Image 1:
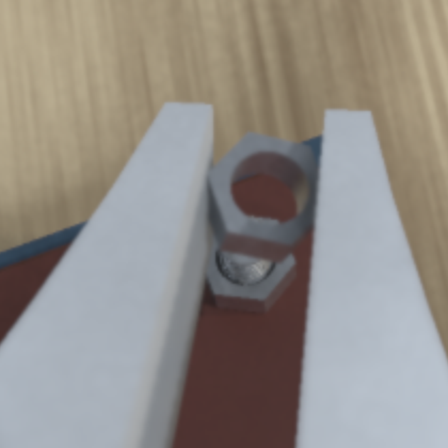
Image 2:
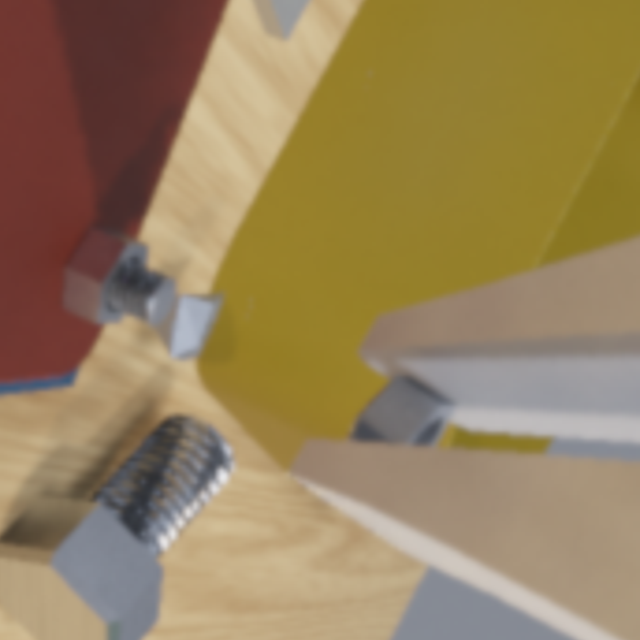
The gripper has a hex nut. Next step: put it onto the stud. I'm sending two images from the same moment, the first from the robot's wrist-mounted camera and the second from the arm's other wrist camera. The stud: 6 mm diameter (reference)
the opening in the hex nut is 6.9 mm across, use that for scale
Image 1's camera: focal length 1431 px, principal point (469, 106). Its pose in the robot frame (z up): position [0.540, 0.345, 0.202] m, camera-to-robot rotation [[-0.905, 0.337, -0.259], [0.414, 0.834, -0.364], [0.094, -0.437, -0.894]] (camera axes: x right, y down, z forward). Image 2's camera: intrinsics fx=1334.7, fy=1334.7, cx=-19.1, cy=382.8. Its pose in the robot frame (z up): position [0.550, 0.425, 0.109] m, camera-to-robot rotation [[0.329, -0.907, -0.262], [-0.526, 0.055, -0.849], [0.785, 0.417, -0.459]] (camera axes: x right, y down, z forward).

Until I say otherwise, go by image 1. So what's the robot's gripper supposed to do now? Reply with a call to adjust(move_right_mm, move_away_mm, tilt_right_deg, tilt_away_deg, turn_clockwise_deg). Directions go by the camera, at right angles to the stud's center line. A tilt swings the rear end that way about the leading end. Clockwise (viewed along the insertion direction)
adjust(-1.9, 7.8, -12, 1, 0)
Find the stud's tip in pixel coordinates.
(244, 239)
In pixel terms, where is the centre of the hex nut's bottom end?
(259, 209)
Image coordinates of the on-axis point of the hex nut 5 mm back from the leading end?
(269, 187)
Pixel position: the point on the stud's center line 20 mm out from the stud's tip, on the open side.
(234, 166)
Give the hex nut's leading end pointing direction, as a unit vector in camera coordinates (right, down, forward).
[-0.29, 0.43, 0.85]
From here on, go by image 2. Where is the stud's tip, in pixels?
(163, 302)
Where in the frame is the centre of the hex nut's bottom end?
(375, 414)
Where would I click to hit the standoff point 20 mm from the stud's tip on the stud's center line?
(327, 378)
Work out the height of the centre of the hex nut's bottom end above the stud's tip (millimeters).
28 mm
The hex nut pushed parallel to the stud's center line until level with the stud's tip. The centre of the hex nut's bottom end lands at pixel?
(133, 301)
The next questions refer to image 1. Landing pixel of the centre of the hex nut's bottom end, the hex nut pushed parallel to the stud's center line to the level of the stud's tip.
(269, 305)
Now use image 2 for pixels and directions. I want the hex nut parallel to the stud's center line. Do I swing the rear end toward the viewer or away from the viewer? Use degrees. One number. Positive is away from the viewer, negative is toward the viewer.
2
